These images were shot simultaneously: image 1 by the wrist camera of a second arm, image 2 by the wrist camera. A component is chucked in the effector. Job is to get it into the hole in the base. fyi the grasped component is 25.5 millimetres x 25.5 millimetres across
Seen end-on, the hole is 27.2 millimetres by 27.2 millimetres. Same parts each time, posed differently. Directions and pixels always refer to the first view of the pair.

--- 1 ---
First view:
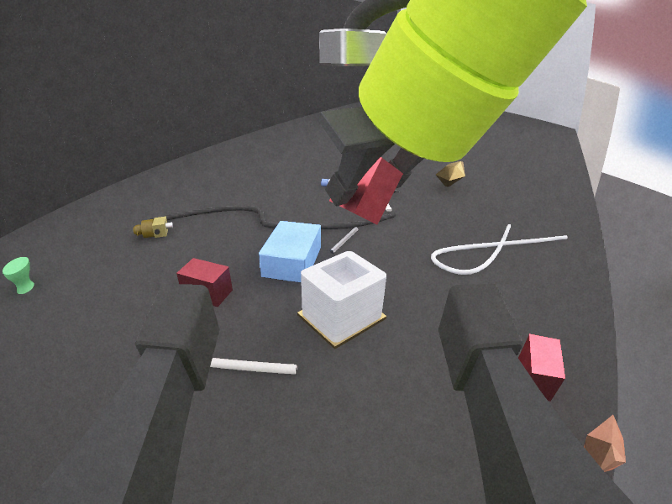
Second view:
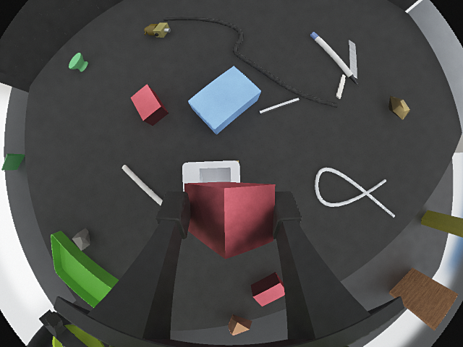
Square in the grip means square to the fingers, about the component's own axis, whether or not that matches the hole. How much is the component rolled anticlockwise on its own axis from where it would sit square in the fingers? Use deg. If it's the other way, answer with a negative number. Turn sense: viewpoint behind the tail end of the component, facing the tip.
1
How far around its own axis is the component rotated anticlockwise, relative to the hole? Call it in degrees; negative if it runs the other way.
-2
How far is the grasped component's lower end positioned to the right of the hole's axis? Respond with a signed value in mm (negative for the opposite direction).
3.8
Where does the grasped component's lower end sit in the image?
[353, 212]
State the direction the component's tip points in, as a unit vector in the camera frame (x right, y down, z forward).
[-0.45, 0.89, 0.11]

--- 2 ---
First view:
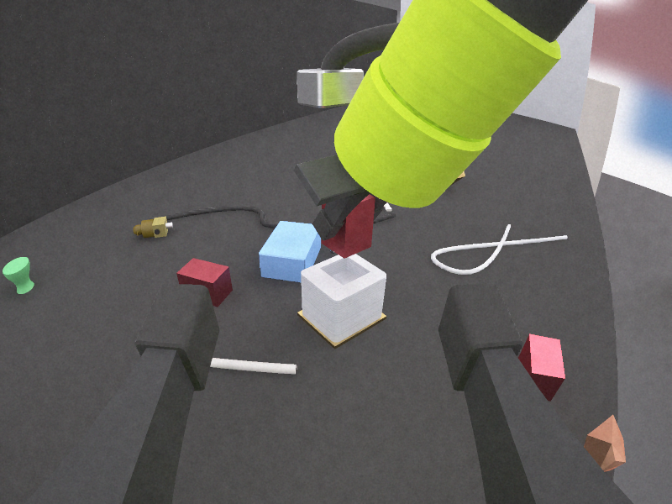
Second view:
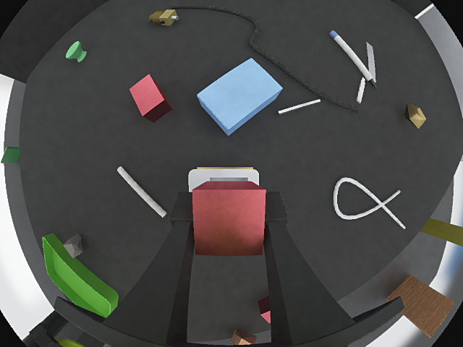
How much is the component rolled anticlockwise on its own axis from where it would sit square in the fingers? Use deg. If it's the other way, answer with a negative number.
0
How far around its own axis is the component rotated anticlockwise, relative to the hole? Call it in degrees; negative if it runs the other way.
0
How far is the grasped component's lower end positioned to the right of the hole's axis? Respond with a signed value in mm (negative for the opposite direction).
0.0
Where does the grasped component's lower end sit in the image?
[346, 245]
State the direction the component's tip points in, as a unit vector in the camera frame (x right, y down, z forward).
[-0.01, 0.85, 0.52]

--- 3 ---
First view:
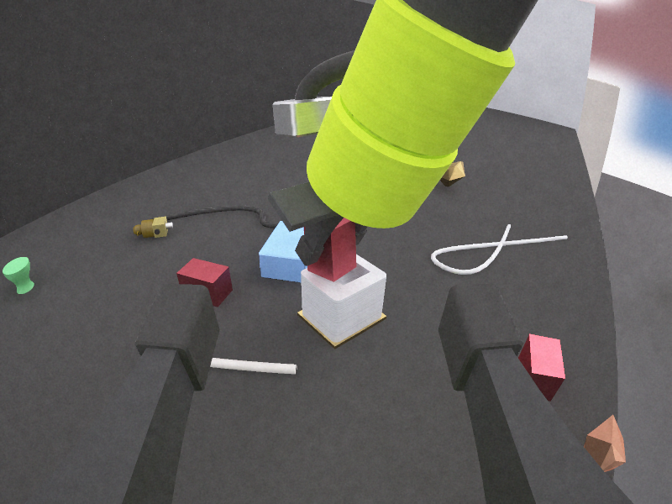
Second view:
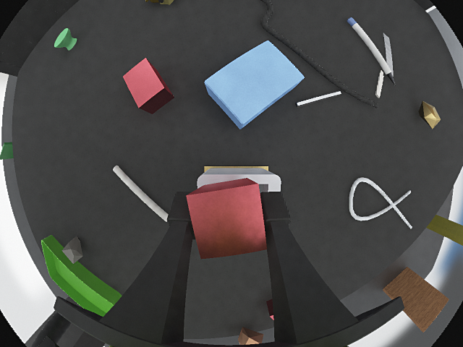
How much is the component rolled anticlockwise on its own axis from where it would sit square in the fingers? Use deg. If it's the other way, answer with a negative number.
10
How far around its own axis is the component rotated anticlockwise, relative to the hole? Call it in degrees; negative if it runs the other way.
10
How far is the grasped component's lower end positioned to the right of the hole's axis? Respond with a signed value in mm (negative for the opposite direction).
-9.7
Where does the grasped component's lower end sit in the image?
[332, 268]
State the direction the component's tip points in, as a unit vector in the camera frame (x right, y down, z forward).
[0.06, 0.89, 0.45]

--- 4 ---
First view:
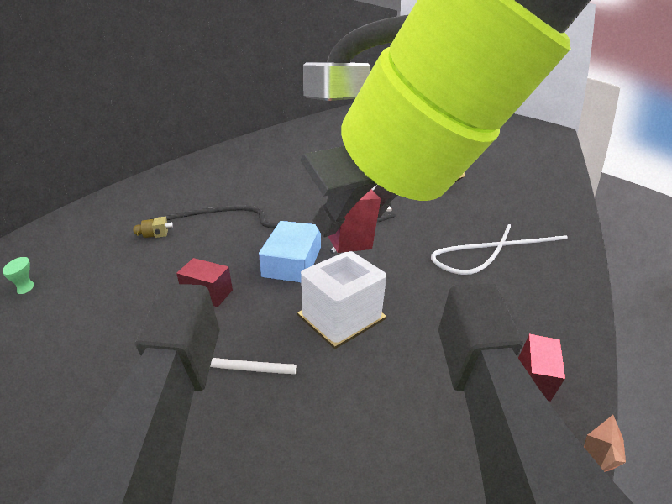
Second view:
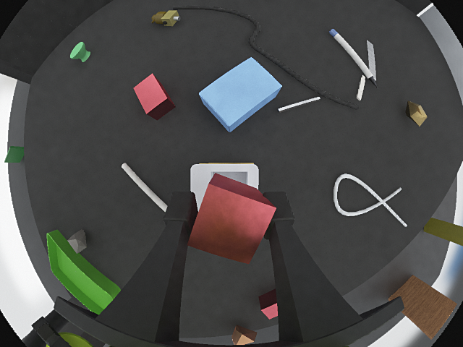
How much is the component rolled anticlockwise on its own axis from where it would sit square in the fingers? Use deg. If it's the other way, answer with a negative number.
-21
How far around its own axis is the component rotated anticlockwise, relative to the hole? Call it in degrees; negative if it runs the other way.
-21
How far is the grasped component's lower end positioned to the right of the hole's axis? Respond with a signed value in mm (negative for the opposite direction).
1.6
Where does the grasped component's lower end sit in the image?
[348, 241]
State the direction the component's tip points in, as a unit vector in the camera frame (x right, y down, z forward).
[-0.09, 0.84, 0.53]

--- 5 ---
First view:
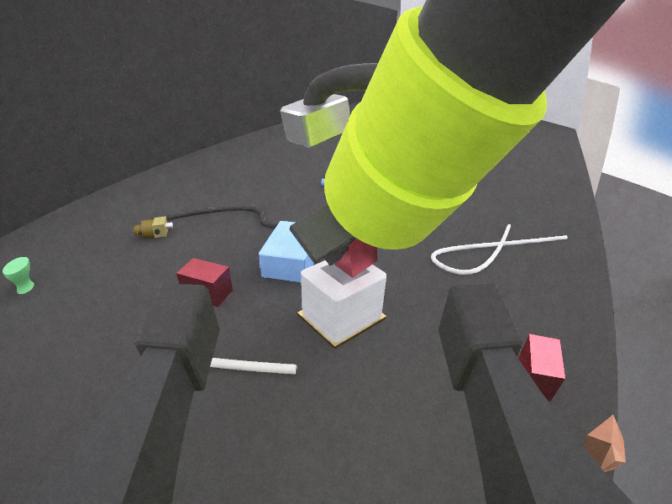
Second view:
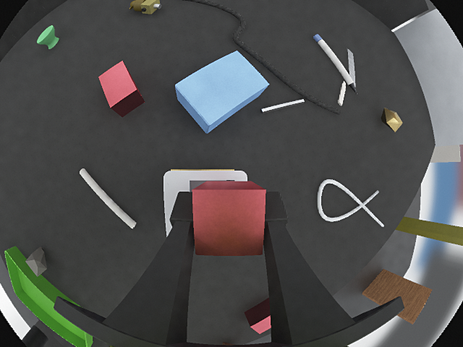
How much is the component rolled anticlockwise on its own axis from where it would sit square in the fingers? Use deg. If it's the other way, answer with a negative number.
0
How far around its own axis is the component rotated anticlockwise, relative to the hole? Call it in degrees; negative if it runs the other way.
0
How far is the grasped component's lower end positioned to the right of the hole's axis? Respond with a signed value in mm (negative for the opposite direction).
6.3
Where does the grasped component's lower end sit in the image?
[353, 261]
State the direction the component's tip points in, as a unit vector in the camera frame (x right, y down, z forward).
[0.13, 0.76, 0.64]
